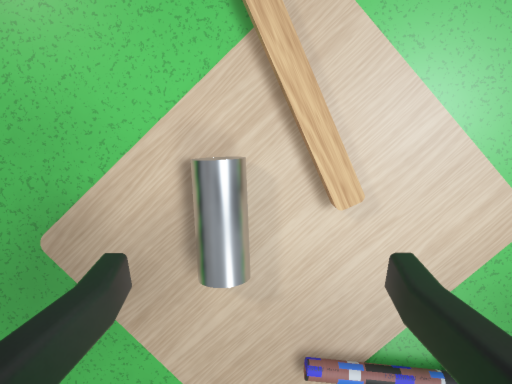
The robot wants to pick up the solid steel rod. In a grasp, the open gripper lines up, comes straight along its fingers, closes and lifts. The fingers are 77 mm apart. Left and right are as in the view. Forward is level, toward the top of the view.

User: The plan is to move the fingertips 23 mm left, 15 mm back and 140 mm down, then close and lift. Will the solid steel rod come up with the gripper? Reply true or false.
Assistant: true

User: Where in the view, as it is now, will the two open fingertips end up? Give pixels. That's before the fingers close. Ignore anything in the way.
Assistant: (168, 217) and (280, 217)
